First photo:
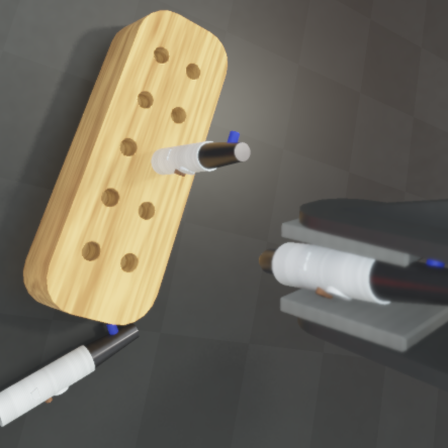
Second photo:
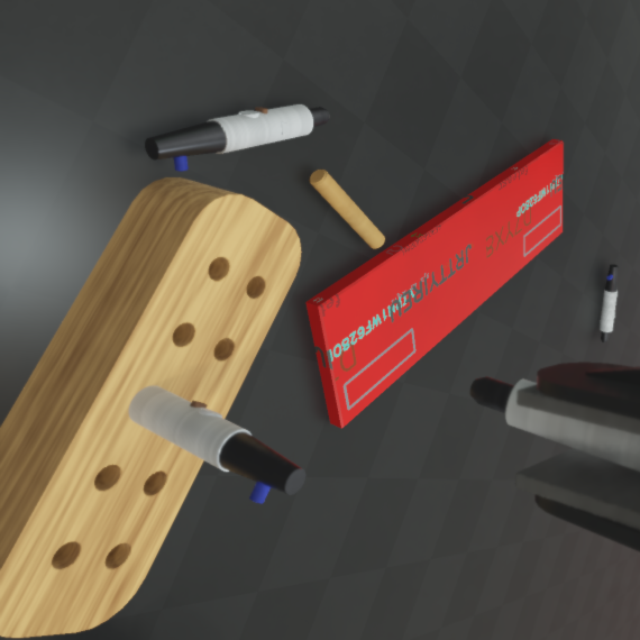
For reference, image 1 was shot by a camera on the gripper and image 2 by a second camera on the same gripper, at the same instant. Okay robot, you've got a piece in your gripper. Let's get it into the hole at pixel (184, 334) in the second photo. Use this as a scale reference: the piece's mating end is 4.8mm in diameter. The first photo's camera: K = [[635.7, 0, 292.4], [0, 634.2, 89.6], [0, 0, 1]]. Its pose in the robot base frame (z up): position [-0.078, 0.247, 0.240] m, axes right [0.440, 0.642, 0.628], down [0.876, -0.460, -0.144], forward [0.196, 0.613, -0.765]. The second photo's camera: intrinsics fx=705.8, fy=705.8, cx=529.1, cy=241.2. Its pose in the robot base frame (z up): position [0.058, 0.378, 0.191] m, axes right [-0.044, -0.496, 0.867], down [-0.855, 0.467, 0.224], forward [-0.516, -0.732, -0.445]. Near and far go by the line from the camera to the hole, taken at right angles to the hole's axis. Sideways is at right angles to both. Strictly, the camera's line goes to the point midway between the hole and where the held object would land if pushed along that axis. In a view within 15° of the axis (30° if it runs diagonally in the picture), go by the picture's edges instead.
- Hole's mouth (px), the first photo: [147, 210]
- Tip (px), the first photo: [265, 260]
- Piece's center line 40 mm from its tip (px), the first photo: [412, 281]
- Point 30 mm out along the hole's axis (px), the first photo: [200, 210]
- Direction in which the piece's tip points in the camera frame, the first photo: [-0.59, 0.13, 0.80]
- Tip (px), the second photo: [474, 387]
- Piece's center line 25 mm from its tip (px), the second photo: [610, 433]
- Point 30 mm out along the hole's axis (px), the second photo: [288, 380]
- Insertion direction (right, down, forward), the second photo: [-0.87, -0.22, 0.44]
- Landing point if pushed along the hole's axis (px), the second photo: [219, 290]
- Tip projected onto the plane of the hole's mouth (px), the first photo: [125, 245]

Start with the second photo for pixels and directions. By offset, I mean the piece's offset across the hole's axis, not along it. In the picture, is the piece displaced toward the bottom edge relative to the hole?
No

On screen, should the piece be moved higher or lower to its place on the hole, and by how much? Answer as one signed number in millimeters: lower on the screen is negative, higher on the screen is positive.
-11.0 mm

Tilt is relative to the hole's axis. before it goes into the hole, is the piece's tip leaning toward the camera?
yes

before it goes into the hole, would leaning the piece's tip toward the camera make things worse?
yes

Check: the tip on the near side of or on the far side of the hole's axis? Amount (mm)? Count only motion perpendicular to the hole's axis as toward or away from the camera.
Far side, 2.8 mm

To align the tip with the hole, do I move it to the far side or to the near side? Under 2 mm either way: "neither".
Near side

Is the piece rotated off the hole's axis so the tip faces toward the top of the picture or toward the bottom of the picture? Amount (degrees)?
Down, 2°

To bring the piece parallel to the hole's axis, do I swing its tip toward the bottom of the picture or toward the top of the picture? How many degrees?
Up, 2°

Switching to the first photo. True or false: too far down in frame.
True

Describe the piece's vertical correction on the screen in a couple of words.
Move it up
